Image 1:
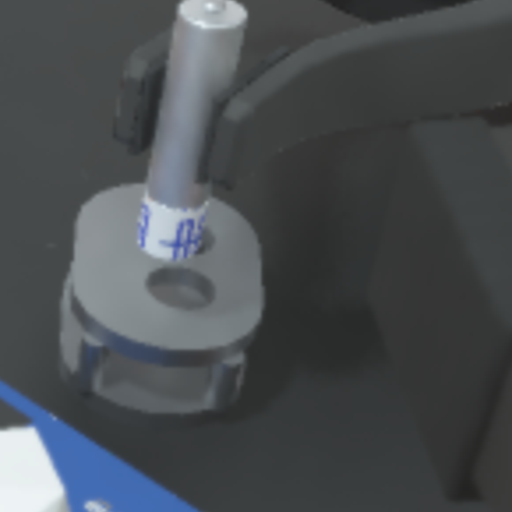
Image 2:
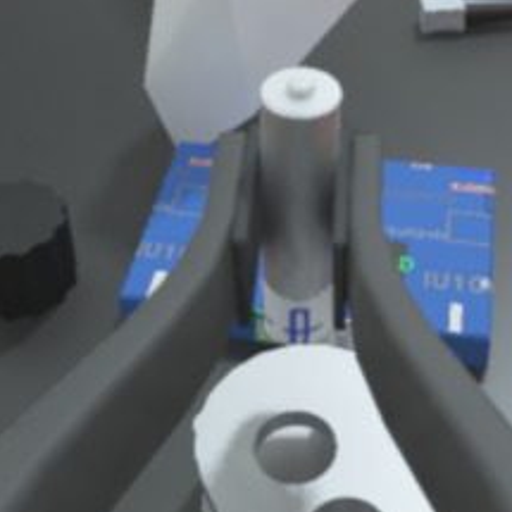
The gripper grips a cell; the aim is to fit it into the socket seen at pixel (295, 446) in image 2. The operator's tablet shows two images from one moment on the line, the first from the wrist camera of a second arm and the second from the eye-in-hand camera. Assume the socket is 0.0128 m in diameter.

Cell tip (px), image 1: (167, 243)
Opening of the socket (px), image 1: (180, 287)
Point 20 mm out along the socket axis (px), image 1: (202, 197)
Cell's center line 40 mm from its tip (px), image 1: (208, 32)
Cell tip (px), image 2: (297, 319)
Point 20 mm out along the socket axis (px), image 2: (292, 359)
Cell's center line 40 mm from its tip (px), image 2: (300, 114)
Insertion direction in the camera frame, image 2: [0.02, 0.83, 0.56]
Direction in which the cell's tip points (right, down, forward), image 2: [-0.01, 0.83, 0.56]
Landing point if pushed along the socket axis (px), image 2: (299, 386)
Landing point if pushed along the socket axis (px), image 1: (150, 315)

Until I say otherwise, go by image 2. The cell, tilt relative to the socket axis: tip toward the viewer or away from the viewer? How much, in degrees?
0°

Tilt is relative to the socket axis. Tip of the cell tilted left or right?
Left

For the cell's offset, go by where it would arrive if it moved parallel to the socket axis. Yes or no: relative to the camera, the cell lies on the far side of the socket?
Yes

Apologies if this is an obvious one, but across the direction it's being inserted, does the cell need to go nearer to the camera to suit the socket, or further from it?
nearer

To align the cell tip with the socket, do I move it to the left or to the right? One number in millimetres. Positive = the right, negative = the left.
-0.9

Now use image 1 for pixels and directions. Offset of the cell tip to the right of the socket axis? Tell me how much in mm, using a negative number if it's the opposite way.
-4.0
